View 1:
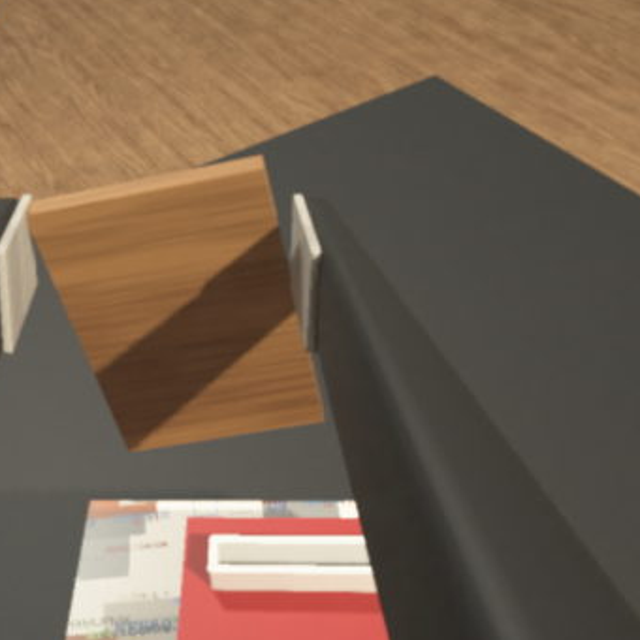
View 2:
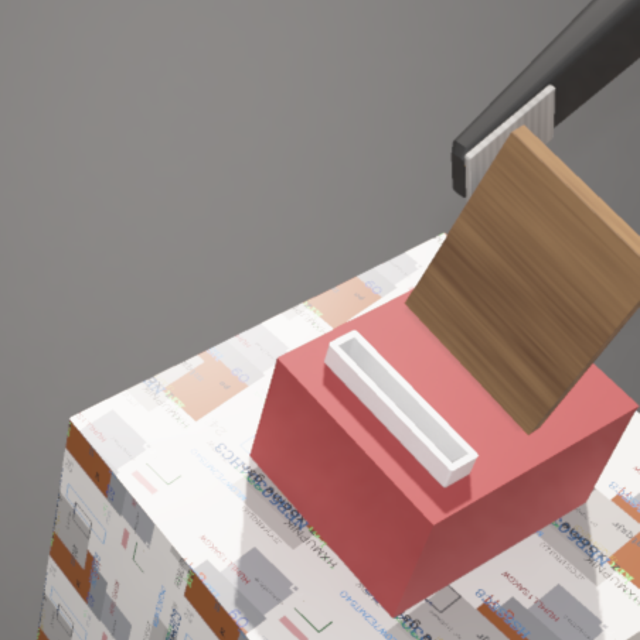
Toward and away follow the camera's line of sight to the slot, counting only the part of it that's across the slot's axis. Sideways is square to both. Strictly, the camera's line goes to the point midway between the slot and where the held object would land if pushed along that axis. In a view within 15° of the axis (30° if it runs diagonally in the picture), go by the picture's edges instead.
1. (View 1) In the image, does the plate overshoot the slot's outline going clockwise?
No.
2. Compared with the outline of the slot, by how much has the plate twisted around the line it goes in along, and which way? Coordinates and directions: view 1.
Anticlockwise, 3.9°.
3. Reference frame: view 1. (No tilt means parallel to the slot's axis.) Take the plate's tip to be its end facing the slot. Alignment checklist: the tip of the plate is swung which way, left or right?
right
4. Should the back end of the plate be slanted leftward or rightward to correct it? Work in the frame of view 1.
It should be slanted rightward.
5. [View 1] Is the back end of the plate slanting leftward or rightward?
It slants leftward.
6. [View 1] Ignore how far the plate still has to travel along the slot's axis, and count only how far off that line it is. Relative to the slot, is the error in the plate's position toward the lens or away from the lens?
Away from the lens
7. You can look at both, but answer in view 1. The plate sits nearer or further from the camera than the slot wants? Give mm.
Further, 6 mm.
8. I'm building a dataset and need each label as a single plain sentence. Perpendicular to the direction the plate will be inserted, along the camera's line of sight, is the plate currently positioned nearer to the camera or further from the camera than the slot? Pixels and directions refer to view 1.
It is positioned further from the camera.
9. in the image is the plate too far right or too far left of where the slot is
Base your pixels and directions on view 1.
too far left
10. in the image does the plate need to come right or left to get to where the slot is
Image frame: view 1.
right
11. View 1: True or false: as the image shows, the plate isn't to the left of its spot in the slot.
False
